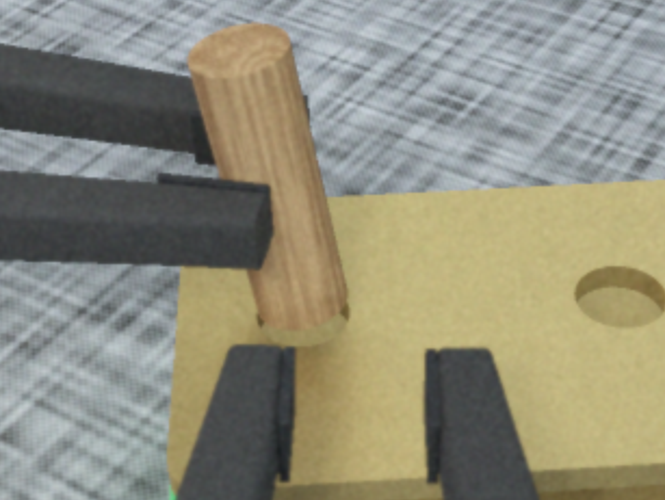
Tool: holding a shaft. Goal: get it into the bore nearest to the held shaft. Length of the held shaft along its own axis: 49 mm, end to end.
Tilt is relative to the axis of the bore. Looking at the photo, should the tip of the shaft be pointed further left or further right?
It should be pointed further left.

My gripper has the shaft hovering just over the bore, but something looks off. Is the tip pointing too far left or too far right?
Too far right.

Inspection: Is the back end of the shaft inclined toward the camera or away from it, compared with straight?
The back end is inclined 2.9° away from the camera.

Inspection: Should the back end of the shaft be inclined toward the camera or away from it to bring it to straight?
The back end should be inclined 2.9° toward the camera.

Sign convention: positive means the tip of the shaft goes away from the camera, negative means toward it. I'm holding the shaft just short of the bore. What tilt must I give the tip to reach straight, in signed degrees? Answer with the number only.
2.9
